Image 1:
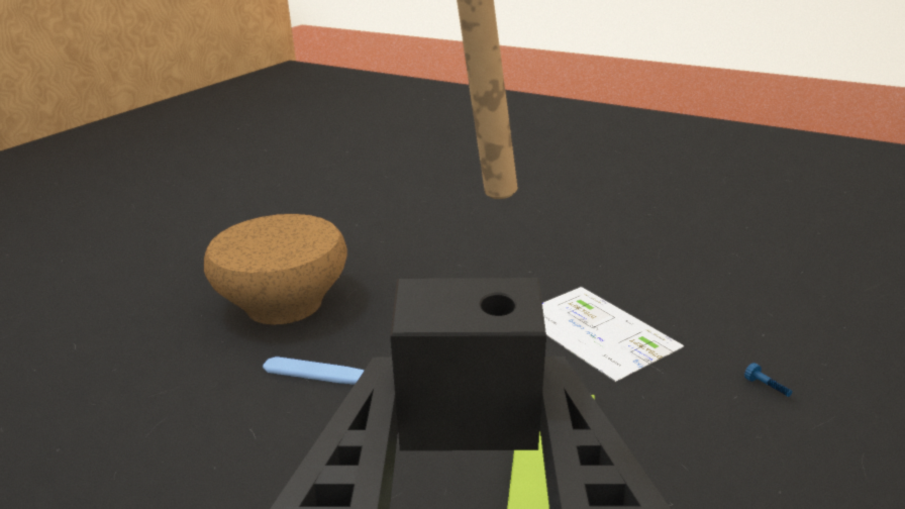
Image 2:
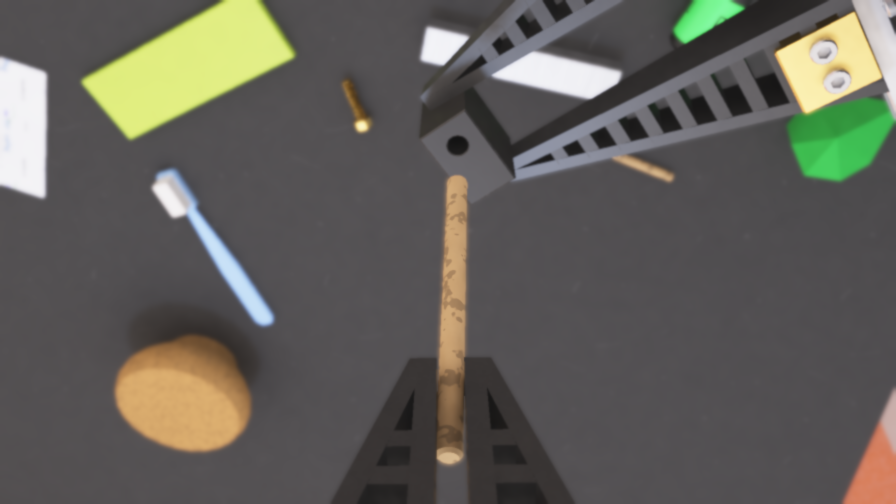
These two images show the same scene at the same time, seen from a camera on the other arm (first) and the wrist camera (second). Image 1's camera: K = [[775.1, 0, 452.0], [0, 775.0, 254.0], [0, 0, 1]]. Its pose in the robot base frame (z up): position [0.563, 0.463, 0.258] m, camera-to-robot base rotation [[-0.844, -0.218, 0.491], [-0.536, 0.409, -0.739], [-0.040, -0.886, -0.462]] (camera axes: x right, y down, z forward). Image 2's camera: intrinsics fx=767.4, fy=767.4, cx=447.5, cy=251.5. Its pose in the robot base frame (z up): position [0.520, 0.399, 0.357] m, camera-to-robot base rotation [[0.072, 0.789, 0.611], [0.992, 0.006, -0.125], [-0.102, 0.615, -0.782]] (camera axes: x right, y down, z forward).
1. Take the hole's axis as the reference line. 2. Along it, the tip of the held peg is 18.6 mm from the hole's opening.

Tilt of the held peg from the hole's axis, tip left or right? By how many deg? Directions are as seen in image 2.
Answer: 1° right

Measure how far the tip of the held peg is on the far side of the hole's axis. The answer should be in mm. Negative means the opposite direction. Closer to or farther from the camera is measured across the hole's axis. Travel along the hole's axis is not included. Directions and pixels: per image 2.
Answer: -0.1

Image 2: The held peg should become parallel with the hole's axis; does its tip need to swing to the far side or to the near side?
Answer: far side
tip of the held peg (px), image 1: (501, 194)
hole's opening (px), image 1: (497, 303)
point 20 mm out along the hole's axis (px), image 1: (500, 184)
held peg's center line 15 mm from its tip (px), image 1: (486, 83)
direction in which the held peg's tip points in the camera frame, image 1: [0.15, 0.87, 0.46]
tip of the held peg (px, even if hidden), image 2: (457, 181)
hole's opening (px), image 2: (457, 145)
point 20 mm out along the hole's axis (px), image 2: (458, 185)
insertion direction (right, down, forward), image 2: [0.01, -0.54, 0.84]
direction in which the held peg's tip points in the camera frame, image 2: [0.03, -0.68, 0.73]
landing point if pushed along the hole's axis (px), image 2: (457, 145)
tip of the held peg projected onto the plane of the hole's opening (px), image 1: (499, 303)
